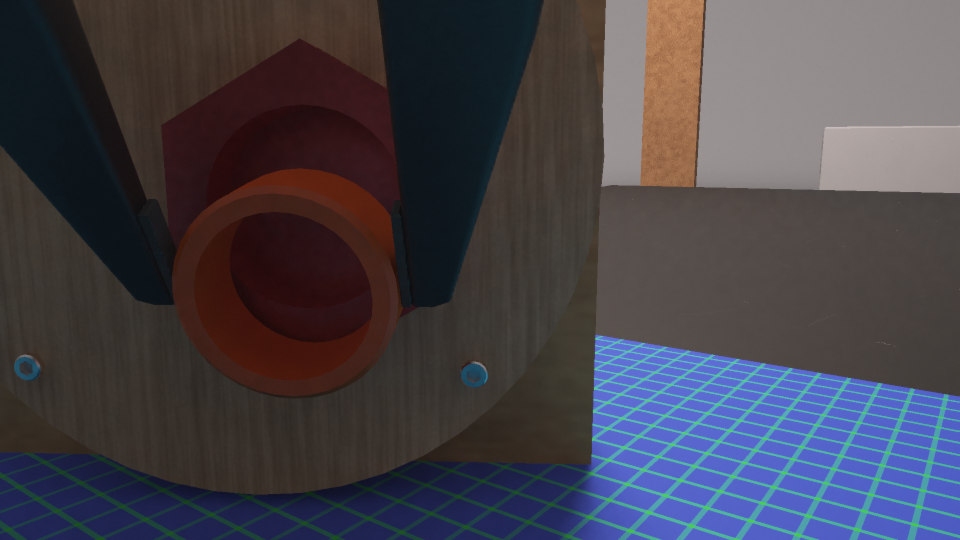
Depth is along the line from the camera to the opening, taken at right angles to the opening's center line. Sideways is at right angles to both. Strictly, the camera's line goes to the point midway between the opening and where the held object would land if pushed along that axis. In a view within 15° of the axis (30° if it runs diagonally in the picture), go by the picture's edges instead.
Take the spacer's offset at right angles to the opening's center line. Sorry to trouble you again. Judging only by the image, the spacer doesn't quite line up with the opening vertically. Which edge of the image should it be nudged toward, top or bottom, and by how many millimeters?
Top, 10.1 mm

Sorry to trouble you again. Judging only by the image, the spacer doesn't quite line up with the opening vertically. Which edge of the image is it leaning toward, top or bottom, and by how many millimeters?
Bottom, 10.1 mm

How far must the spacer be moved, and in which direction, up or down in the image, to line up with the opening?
10.1 mm up

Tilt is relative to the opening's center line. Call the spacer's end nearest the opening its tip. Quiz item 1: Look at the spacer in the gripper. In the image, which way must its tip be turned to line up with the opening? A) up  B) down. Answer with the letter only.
B

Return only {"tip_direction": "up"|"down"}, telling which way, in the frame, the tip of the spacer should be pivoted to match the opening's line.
{"tip_direction": "down"}

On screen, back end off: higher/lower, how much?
Lower, 8.0°
